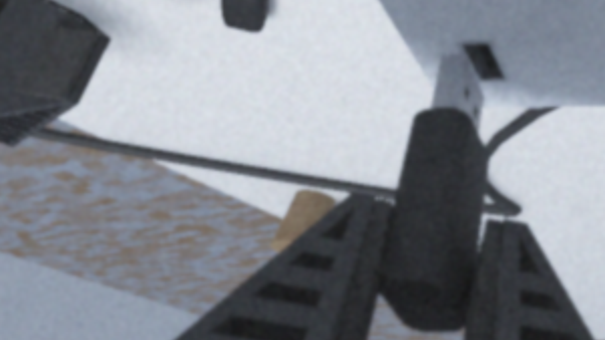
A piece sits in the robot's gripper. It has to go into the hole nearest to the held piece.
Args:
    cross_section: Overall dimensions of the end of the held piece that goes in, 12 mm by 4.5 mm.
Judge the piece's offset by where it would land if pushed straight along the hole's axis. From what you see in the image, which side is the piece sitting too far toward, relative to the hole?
The left

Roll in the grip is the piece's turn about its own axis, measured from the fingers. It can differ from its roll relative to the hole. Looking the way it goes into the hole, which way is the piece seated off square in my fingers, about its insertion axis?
Counterclockwise

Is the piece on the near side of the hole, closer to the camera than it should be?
Yes

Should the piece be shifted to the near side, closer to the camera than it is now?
No

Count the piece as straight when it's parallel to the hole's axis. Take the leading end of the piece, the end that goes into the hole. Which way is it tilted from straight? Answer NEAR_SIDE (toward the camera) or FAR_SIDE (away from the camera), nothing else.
FAR_SIDE
